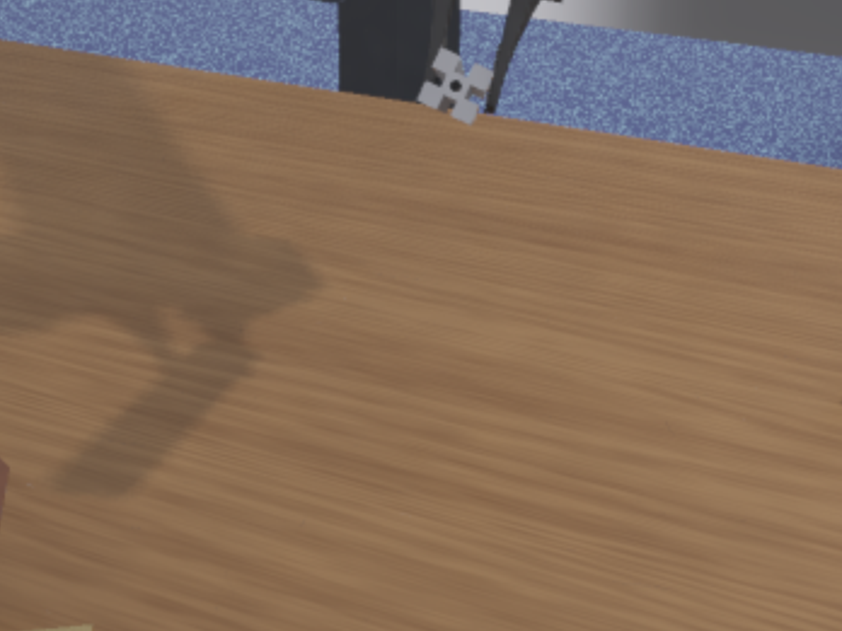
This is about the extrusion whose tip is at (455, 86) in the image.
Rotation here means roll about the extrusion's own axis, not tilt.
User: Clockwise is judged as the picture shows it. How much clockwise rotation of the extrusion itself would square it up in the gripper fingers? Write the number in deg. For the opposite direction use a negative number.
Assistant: -14

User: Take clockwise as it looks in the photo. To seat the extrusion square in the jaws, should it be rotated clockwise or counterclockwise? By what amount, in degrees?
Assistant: 14° counterclockwise

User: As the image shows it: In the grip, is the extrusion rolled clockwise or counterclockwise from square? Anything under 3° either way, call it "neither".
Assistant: clockwise
